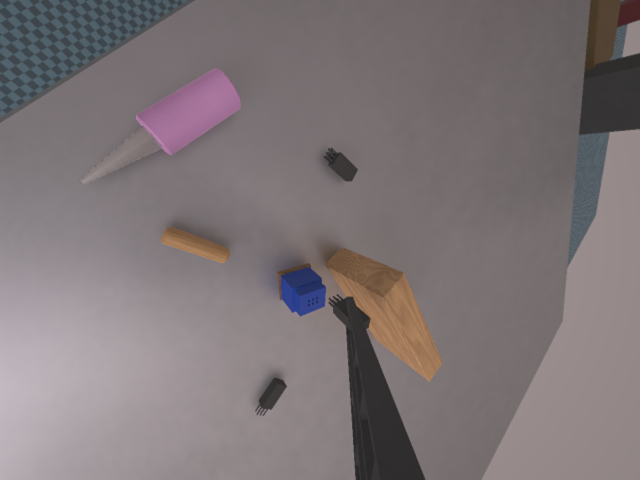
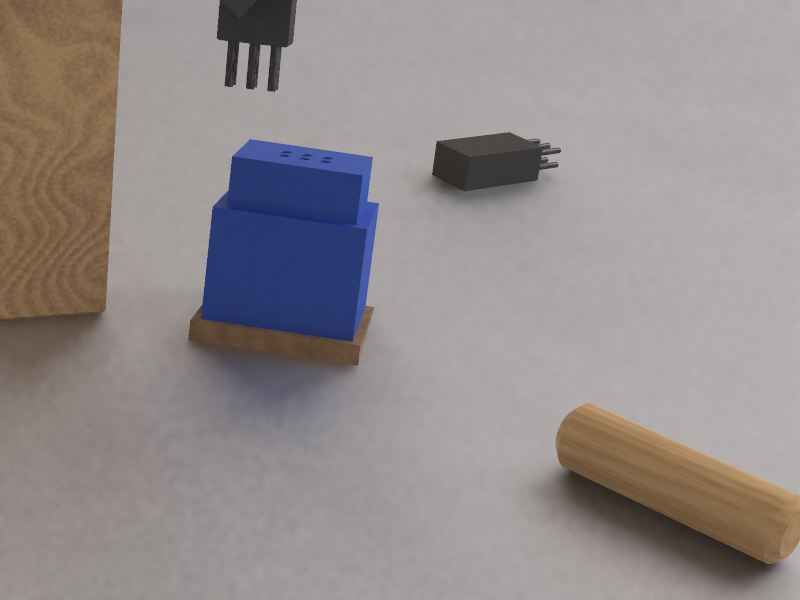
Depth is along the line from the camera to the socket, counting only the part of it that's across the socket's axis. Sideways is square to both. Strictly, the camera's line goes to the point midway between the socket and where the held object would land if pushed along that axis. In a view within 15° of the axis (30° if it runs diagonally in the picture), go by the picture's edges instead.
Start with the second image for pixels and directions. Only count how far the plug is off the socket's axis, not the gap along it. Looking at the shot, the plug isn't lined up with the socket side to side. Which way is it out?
Left
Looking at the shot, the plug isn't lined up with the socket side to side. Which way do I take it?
Right
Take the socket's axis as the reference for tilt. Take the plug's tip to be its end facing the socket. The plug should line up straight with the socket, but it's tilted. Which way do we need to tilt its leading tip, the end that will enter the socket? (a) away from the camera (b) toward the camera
a
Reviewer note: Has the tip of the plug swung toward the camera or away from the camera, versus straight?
The tip has swung 2° toward the camera.
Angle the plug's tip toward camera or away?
away
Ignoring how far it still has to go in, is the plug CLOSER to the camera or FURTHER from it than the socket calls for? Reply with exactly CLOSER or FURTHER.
CLOSER
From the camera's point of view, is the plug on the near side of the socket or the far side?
The near side.
